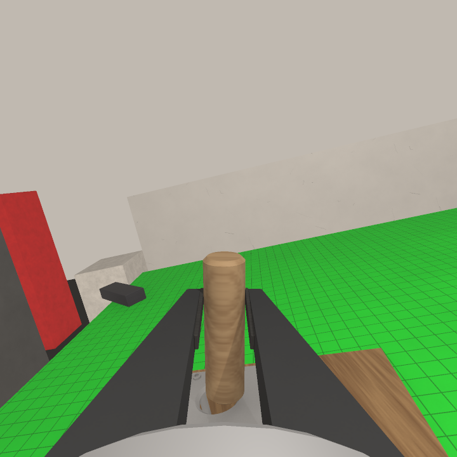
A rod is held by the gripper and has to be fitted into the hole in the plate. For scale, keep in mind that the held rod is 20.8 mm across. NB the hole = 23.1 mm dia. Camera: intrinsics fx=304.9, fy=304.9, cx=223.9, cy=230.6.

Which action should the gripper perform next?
Tilt the rod's top 12° left and 4° away from the camera, pivoting on its lower end. Shift the rod 4 mm left and 8 mm away from the camera. Then push it straight in.
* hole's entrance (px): [218, 395]
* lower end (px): [225, 392]
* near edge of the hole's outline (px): [221, 409]
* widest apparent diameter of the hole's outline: 42 px
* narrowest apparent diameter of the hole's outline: 27 px
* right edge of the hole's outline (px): [237, 388]
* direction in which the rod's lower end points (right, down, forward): [0.01, 0.98, 0.21]
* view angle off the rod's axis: 50°
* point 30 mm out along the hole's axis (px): [205, 348]
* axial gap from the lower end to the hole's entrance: 6 mm
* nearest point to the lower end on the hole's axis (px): [215, 386]
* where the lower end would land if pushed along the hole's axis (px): [227, 402]
